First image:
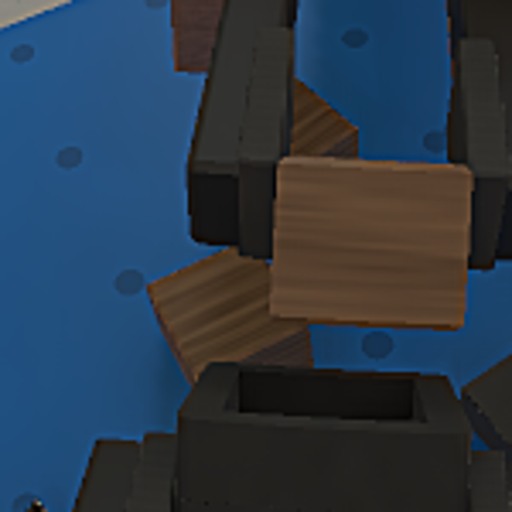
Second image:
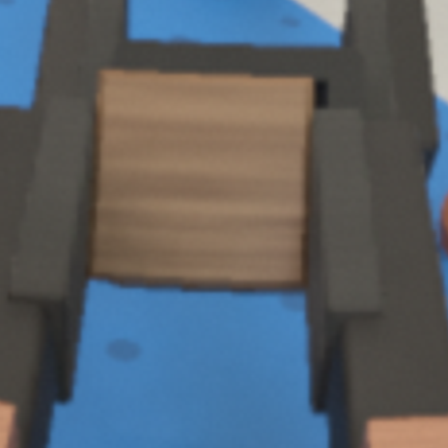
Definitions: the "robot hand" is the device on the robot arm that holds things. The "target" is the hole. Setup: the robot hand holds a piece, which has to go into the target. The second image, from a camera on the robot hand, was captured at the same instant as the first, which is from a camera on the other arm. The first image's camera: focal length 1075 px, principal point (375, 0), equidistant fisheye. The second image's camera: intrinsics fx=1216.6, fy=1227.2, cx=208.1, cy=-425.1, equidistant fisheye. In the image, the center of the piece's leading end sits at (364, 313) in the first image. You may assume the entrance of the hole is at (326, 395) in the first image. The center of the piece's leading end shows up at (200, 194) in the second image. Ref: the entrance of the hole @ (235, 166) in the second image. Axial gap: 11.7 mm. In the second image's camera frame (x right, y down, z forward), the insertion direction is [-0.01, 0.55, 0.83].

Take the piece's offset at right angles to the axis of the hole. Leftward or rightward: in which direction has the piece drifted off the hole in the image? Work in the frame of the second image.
Leftward
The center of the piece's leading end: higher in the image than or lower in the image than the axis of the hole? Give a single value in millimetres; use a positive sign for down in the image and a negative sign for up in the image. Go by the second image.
+5.3
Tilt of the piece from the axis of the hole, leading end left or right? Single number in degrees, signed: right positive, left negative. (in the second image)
0
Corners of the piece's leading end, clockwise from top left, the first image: (285, 297), (439, 305), (456, 331), (276, 322)
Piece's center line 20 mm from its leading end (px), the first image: (371, 182)
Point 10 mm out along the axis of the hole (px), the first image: (329, 329)
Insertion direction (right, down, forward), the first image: [-0.05, 0.99, -0.14]
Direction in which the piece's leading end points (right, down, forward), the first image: [-0.05, 0.99, -0.14]
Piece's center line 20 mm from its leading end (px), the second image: (201, 181)
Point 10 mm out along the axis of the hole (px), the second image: (237, 159)
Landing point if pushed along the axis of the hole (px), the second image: (200, 200)
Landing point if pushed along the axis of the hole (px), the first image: (360, 388)
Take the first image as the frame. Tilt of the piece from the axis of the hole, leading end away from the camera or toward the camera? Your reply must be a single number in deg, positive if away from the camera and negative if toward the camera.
0
